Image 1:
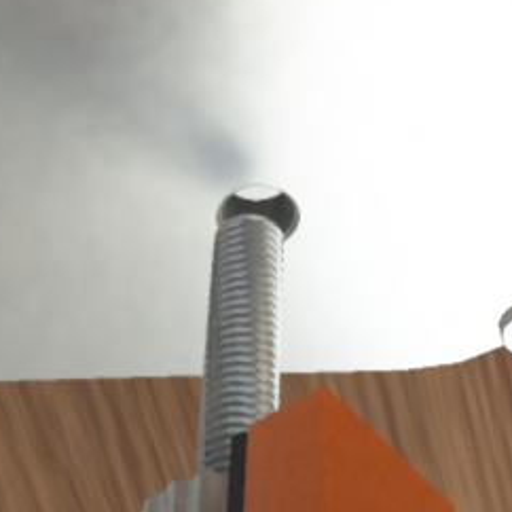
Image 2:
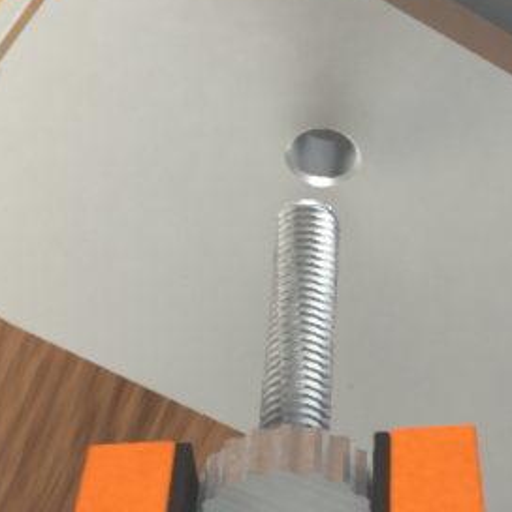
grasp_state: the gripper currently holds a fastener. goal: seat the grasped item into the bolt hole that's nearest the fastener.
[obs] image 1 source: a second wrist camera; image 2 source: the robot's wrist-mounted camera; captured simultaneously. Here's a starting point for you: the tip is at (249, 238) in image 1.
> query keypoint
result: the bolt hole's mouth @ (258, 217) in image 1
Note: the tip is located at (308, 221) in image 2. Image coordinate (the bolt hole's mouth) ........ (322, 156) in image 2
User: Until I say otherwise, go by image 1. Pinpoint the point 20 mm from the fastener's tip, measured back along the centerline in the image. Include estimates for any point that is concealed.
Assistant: (238, 421)

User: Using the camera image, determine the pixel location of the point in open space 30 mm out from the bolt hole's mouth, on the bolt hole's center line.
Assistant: (262, 481)

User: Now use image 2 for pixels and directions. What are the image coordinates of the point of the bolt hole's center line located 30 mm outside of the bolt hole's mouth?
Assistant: (288, 397)

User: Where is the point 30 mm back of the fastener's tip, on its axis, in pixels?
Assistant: (291, 477)

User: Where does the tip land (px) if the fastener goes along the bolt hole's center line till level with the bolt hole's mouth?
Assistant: (314, 178)

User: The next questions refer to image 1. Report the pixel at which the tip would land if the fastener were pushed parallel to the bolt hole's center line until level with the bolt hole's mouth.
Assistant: (248, 192)

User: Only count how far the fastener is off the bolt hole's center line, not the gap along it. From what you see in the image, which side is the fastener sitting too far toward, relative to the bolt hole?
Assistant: The left

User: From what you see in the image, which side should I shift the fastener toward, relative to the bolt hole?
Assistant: The right

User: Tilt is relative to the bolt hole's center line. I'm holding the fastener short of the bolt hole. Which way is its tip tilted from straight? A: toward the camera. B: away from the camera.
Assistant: A

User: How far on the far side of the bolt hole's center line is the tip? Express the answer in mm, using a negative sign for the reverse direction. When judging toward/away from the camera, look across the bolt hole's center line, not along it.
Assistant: -3

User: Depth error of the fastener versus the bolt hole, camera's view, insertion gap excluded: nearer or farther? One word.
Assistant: nearer
